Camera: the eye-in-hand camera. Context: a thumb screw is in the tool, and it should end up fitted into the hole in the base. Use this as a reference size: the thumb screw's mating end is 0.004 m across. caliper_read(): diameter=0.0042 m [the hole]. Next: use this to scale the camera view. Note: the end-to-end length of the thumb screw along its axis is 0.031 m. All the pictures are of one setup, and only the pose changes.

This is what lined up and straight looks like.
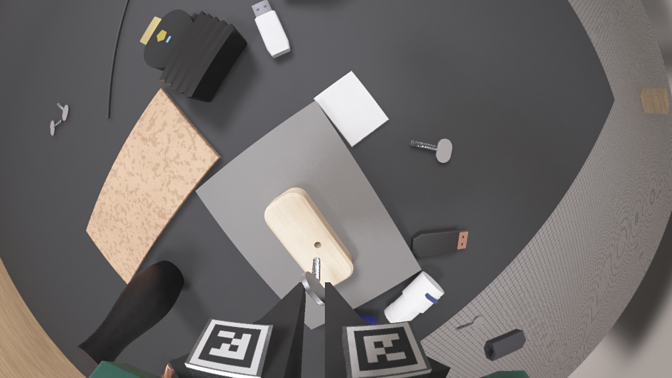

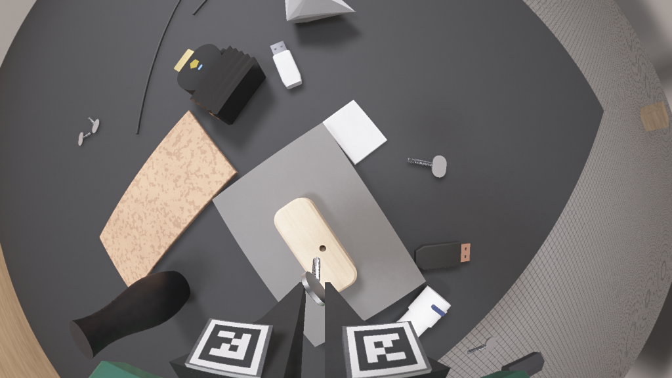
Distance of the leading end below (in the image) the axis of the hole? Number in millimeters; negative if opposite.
0.7
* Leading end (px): (316, 260)
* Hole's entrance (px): (322, 248)

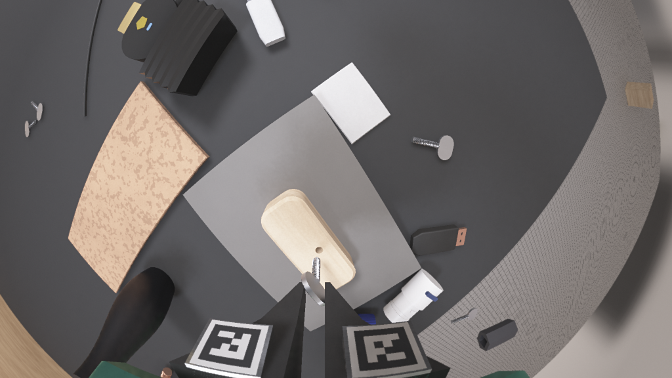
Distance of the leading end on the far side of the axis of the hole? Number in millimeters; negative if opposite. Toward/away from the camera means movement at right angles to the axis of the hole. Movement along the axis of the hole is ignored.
-0.2
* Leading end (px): (316, 260)
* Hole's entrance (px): (319, 250)

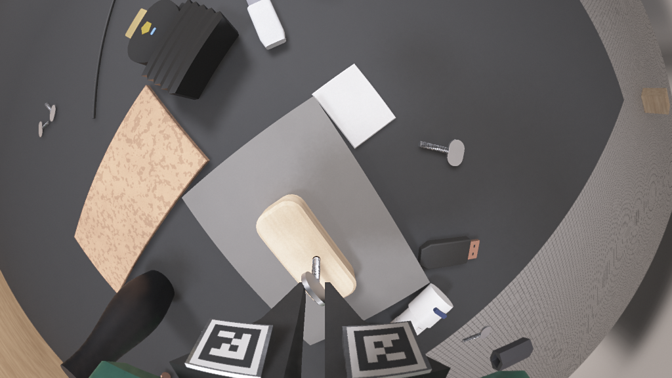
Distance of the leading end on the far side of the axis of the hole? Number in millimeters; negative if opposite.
-0.1
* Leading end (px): (316, 260)
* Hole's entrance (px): (316, 259)

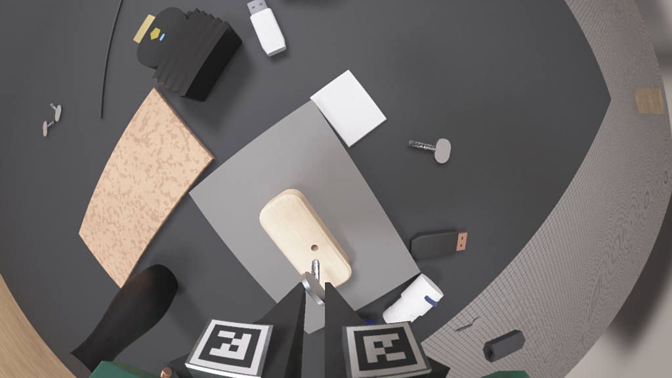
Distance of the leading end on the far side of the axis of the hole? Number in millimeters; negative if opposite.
1.5
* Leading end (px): (315, 262)
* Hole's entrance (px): (314, 248)

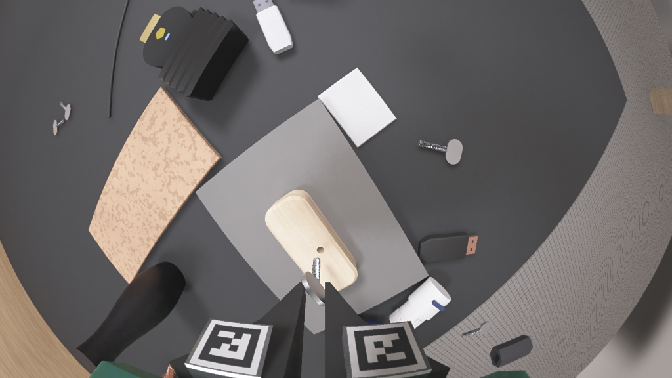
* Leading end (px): (316, 260)
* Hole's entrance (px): (320, 250)

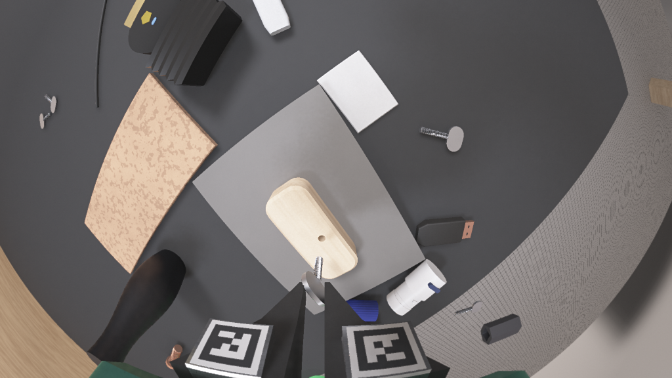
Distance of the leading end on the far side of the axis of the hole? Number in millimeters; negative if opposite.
2.6
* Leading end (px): (319, 259)
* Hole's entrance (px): (321, 238)

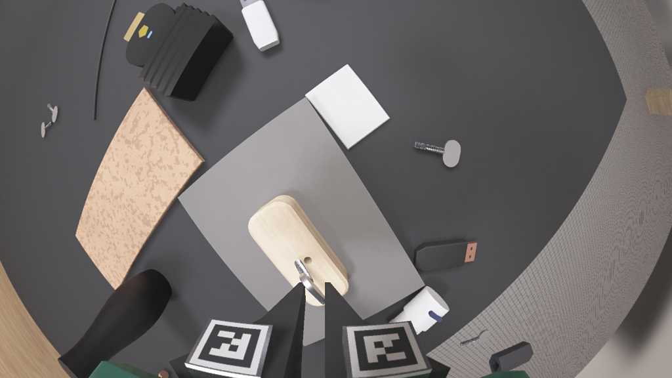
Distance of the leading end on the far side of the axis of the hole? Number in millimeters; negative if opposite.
1.2
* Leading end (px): (298, 262)
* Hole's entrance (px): (307, 260)
